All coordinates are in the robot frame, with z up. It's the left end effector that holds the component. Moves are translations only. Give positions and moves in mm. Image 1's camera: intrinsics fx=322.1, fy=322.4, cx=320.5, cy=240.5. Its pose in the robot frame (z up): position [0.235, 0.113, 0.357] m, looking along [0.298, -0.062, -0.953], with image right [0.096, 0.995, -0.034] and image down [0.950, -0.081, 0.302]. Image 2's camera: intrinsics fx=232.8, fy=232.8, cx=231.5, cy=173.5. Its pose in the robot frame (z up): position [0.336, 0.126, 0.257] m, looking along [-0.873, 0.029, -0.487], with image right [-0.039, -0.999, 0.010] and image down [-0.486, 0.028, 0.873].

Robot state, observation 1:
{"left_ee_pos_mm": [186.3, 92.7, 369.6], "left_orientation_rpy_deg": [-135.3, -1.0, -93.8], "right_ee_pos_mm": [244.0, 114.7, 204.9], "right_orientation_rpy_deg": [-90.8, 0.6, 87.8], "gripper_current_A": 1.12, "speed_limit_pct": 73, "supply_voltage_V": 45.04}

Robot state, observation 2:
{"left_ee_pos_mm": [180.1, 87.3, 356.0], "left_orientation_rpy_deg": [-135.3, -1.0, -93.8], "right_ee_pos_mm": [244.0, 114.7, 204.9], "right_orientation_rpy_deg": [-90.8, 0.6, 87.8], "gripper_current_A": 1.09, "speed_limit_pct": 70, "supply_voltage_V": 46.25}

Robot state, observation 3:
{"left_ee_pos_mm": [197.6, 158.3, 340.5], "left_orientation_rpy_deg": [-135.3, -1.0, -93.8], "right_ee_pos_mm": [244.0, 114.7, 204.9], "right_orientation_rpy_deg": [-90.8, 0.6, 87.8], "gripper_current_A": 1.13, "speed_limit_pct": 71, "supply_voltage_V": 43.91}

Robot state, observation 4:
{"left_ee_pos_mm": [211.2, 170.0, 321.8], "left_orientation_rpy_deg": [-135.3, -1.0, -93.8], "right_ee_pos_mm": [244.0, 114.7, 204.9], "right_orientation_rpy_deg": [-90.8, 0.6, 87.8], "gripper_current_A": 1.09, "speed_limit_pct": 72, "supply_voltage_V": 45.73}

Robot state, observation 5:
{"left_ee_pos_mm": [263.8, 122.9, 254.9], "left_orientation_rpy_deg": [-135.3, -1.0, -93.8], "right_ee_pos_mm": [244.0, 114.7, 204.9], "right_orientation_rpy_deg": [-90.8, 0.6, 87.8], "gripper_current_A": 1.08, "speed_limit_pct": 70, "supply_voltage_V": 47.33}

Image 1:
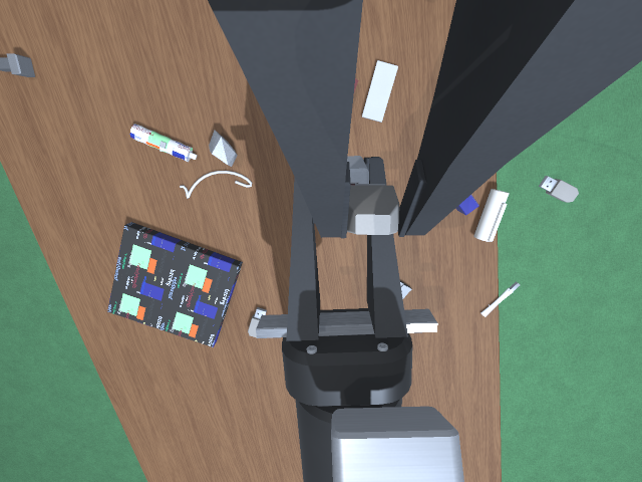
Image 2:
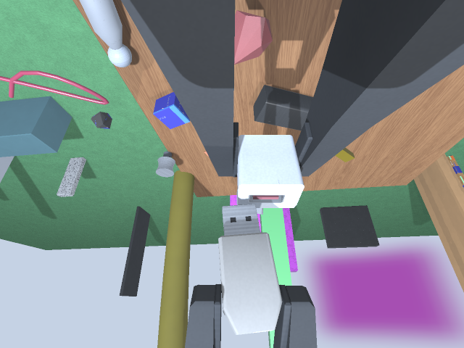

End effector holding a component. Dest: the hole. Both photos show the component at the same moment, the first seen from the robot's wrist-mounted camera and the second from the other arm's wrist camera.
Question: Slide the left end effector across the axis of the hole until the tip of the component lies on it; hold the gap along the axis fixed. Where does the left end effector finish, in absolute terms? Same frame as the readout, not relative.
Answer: [263.9, 112.5, 254.9]
